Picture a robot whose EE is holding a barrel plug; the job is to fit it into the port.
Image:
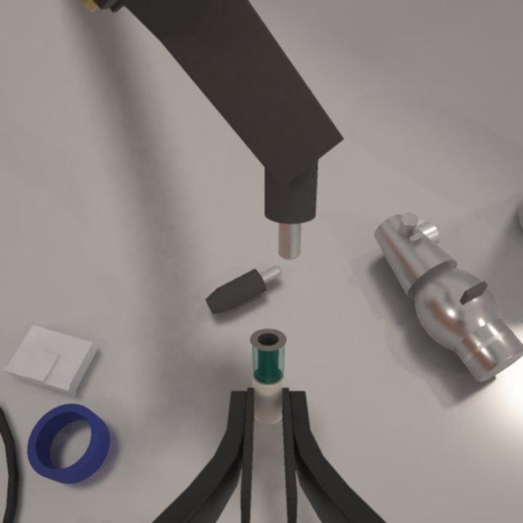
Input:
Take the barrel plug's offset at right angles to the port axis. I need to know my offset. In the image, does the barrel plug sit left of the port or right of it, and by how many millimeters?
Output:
Right of it, 5.1 mm
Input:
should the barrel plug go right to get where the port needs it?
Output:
no
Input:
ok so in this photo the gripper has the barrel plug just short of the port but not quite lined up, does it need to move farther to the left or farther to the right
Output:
farther to the left
